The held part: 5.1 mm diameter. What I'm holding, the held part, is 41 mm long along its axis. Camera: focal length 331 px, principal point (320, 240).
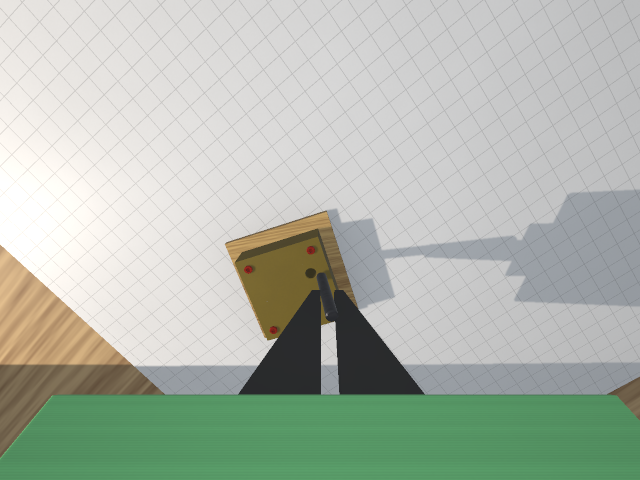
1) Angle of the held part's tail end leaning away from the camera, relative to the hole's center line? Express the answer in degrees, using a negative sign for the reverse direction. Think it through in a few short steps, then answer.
If it were straight, the held part would be seen about 23° from end-on
It's seen about 23° from end-on
Its tail end leans 23 - 23 = 0°
Final answer: 0
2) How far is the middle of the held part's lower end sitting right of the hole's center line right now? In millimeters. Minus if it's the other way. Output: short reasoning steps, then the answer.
Tip at (321, 276), hole at (311, 273)
Gap along the axis ≈ 1.4 mm
Pushed straight in, it lands at (321, 275)
Its miss has a component of 10.3 px right
Scale that way ≈ 1.96 px/mm
Offset = 10.3 / 1.96 = 5.3 mm
Final answer: 5.3
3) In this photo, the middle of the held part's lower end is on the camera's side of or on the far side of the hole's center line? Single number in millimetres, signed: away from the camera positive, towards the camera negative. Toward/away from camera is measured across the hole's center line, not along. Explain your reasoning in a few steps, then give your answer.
Tip at (321, 276), hole at (311, 273)
Gap along the axis ≈ 1.4 mm
Pushed straight in, it lands at (321, 275)
Its miss has a component of 1.7 px away from the camera
Scale that way ≈ 1.82 px/mm
Offset = 1.7 / 1.82 = 0.9 mm
Final answer: 0.9
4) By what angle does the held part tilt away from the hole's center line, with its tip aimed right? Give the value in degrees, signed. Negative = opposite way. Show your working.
Tip at (321, 276)
30 mm back along its center line: (328, 303)
If it were straight, that would be at (321, 304)
The difference has a component of 7.1 px right
At about 2.38 px/mm, that's 7.1 / 2.38 = 3.0 mm
Its tail end leans asin(3.0 / 30) = 6° that way, so its tip points left
Final answer: -6
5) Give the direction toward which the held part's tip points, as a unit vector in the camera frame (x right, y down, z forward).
[-0.10, -0.28, 0.96]
